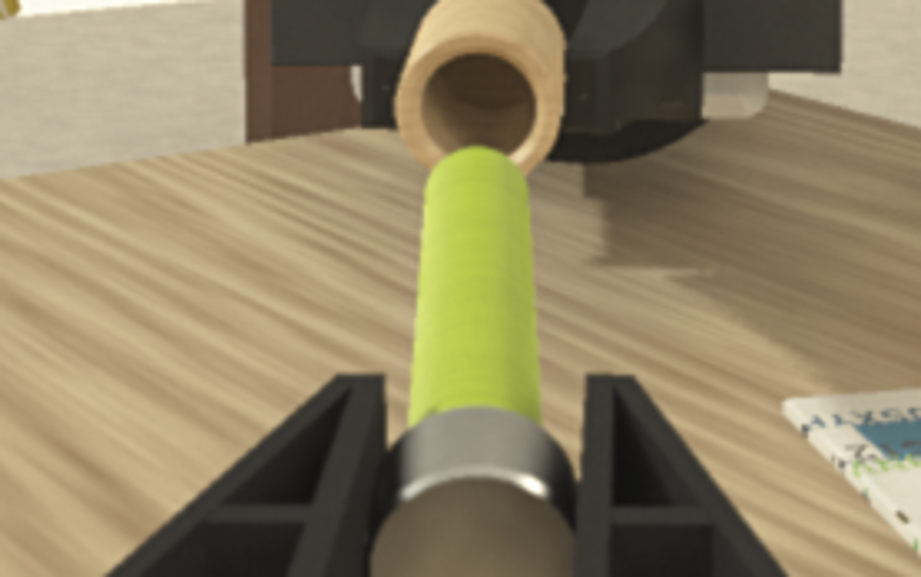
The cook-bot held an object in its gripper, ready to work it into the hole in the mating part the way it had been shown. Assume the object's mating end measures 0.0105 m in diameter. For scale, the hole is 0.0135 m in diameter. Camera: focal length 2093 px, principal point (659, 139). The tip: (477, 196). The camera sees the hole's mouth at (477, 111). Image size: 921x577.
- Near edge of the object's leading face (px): (487, 148)
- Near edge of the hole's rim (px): (490, 56)
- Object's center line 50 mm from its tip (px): (476, 409)
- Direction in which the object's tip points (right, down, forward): [-0.08, -0.31, 0.95]
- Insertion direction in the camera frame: [-0.01, -0.31, 0.95]
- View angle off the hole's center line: 18°
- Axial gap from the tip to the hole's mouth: 28.4 mm
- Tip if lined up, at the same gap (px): (457, 195)
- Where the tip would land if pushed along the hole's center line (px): (495, 112)
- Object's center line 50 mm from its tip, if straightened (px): (431, 410)
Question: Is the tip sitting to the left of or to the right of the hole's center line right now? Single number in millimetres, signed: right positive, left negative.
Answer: 1.9
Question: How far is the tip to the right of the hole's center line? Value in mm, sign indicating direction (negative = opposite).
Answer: 1.9
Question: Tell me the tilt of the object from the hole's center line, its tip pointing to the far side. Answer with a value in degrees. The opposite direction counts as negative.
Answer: 1
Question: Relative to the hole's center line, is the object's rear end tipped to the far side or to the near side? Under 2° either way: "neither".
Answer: neither
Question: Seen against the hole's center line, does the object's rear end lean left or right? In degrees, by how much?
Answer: Right, 4°
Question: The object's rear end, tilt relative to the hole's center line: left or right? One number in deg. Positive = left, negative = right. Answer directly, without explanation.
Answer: -4
